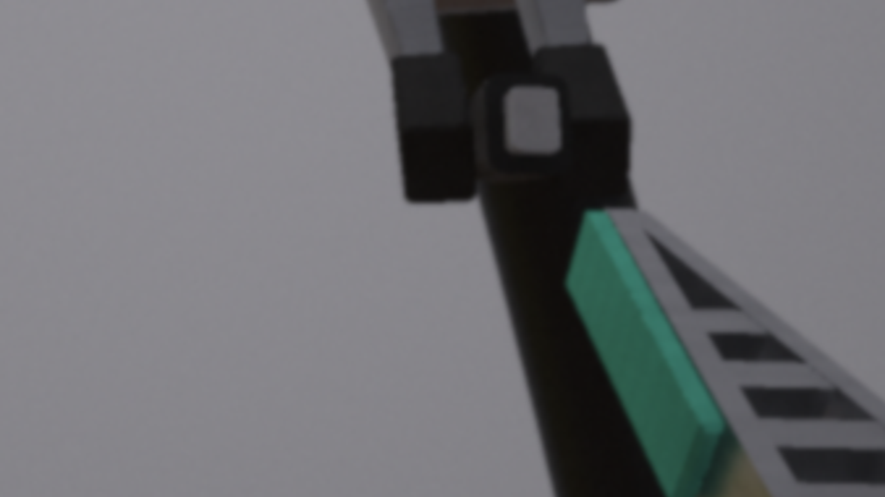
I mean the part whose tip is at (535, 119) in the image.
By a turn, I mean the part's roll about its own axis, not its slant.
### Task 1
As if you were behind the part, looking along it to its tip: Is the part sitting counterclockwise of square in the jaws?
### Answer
yes
